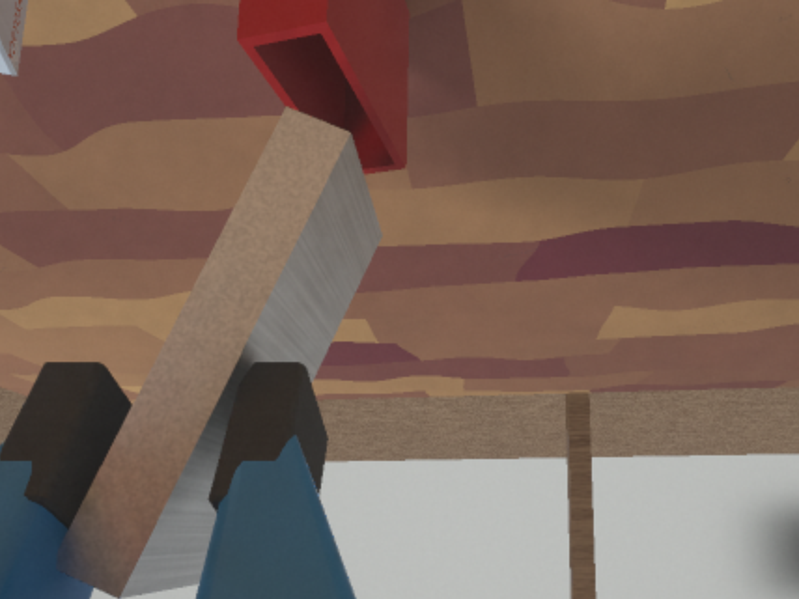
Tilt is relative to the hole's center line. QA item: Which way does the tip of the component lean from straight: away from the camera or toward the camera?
The tip leans 8.2° toward the camera.
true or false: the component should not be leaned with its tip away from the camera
false
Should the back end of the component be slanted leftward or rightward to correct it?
It should be slanted rightward.
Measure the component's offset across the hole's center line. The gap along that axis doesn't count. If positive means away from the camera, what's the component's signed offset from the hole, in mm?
-2.5 mm
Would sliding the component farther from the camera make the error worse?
No
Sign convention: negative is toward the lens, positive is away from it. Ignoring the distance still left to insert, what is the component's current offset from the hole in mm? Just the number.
-2.5
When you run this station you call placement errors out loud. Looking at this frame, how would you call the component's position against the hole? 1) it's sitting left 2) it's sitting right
2
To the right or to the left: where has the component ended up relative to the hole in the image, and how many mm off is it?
To the right, 1.9 mm
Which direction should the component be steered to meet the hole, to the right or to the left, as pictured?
It should be steered to the left.
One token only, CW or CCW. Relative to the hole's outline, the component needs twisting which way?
CCW
